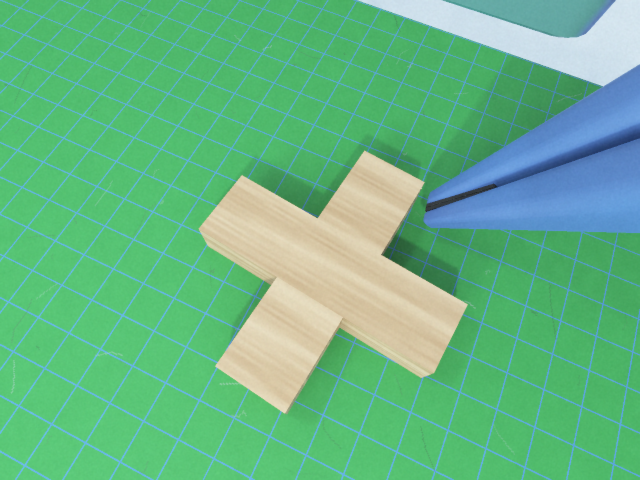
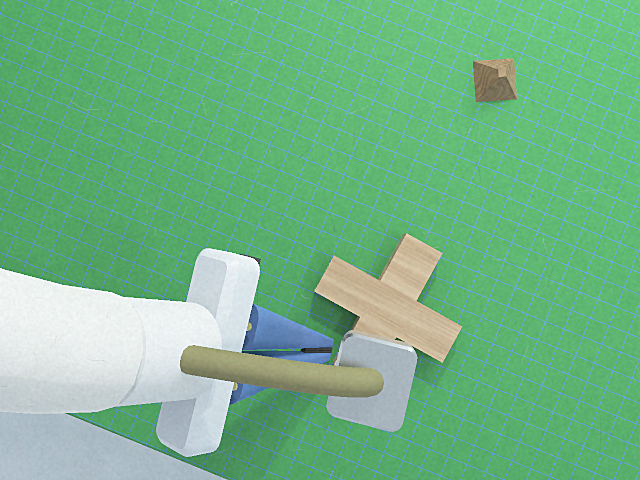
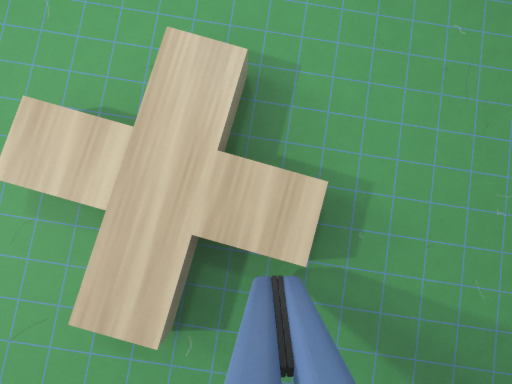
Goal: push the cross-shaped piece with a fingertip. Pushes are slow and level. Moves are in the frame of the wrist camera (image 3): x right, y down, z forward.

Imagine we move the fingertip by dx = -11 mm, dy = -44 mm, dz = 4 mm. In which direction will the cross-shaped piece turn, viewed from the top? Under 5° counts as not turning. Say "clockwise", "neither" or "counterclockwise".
counterclockwise
